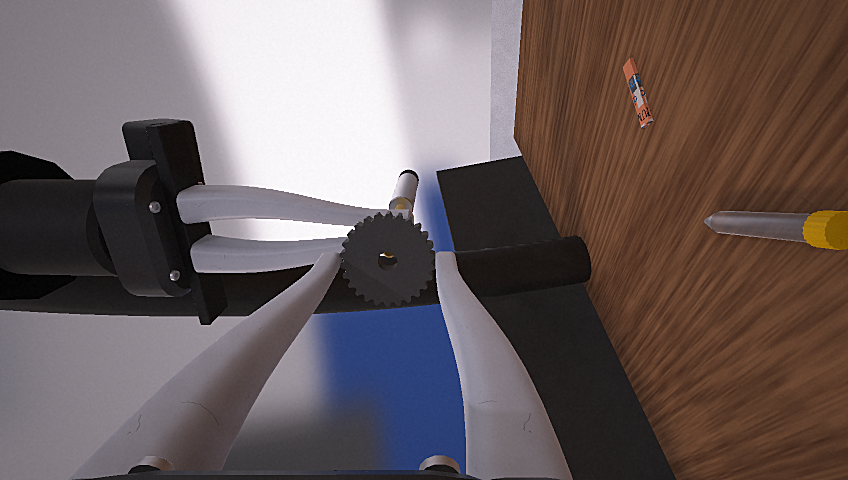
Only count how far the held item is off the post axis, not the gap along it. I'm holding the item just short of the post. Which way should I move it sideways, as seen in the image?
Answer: Left.

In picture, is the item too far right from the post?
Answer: Yes

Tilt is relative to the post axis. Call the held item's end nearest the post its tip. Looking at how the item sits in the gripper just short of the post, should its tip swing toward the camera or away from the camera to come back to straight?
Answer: Its tip should swing 11° toward the camera.

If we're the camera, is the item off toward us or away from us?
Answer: toward us

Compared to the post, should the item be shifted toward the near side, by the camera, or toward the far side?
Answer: Toward the far side, 1.2 mm.
